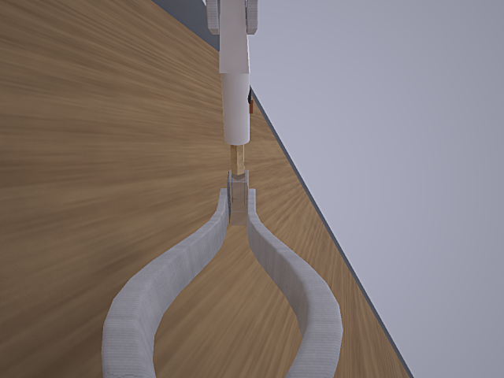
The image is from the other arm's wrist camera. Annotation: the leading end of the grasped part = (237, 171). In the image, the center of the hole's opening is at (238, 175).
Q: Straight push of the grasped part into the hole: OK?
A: Yes. It's lined up and straight, so slide it straight in.
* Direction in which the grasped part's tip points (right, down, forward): [-0.01, 0.80, 0.60]
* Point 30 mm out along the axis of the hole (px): (236, 113)
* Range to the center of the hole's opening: 13.6 cm
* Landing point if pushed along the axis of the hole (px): (238, 175)
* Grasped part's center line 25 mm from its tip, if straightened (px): (236, 120)
